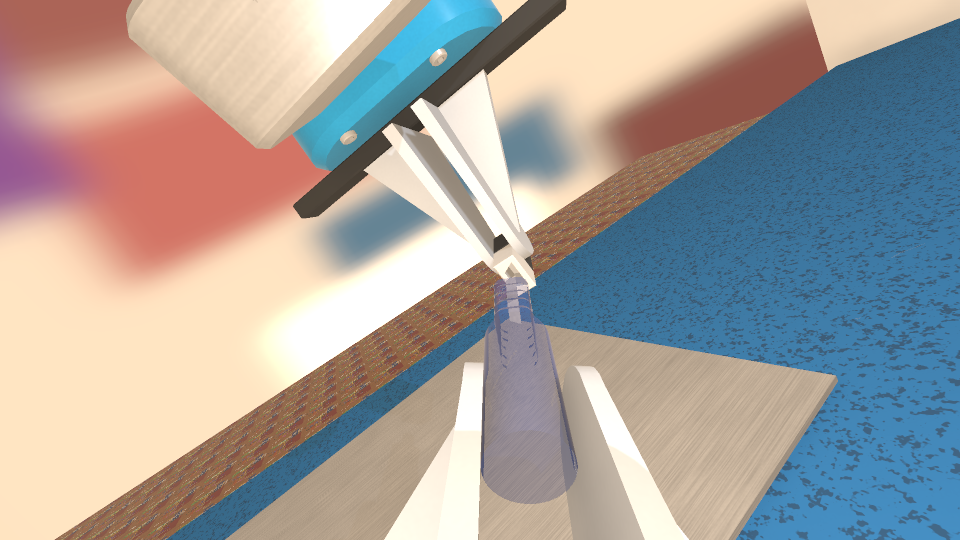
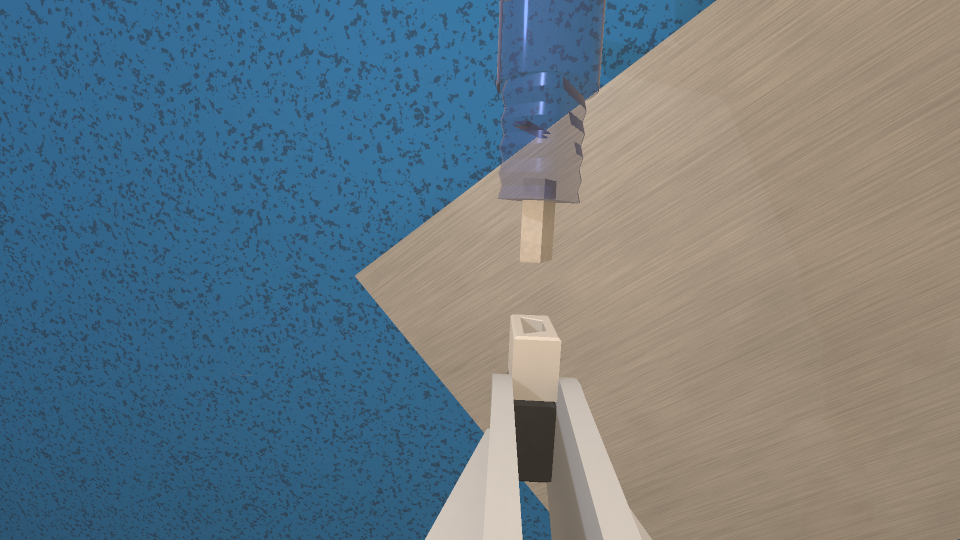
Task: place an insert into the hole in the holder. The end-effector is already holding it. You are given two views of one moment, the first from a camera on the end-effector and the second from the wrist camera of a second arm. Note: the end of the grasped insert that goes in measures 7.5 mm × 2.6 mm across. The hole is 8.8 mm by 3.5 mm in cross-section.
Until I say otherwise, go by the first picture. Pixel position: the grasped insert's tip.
[511, 287]

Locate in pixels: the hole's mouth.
[515, 277]

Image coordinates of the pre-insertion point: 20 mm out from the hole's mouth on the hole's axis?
[518, 313]

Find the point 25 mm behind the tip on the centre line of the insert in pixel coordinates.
[517, 345]

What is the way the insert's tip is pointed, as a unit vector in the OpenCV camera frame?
[0.03, -0.45, 0.89]

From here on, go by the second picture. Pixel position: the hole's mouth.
[533, 324]

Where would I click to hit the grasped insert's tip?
[537, 260]

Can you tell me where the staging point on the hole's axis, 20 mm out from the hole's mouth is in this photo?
[540, 198]

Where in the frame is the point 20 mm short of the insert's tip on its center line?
[545, 121]

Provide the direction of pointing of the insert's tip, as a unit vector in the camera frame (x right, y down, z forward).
[-0.03, 0.99, 0.15]

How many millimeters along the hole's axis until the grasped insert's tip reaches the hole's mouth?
10.8 mm

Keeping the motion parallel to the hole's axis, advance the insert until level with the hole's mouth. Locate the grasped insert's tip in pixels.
[533, 329]

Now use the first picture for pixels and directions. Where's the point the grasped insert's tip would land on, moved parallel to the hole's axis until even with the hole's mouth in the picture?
[510, 270]

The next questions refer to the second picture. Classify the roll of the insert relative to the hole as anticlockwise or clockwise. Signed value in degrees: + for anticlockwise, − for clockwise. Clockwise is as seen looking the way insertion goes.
-28

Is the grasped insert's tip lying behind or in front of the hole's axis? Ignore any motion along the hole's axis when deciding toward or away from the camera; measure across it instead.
In front

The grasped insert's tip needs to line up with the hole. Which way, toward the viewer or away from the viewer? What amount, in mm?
2.7 mm away
